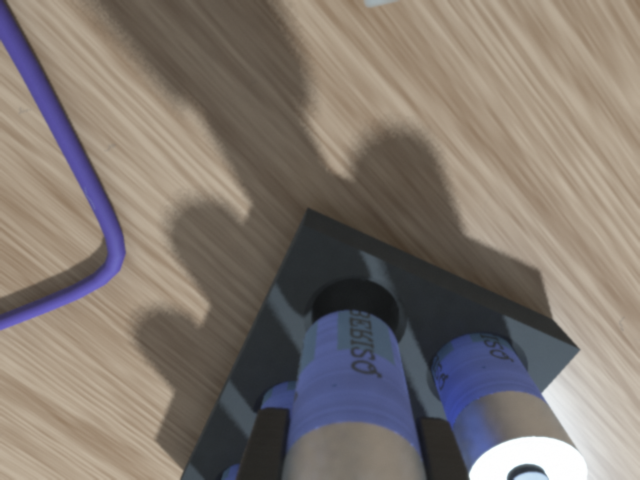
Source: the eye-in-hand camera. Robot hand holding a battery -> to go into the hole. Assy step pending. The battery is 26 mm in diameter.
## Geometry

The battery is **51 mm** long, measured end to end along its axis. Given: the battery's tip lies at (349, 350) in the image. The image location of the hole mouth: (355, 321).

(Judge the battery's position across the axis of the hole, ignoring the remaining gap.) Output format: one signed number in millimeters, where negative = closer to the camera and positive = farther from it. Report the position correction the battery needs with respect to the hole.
-1.6
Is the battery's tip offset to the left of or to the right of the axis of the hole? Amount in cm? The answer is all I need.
left, 0.20 cm
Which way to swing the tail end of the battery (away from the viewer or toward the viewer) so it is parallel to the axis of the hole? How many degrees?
away, 0.1°
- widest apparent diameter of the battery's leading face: 95 px
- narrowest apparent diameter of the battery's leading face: 78 px
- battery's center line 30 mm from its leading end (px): (352, 445)
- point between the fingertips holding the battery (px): (352, 421)
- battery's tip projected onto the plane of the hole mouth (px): (348, 326)
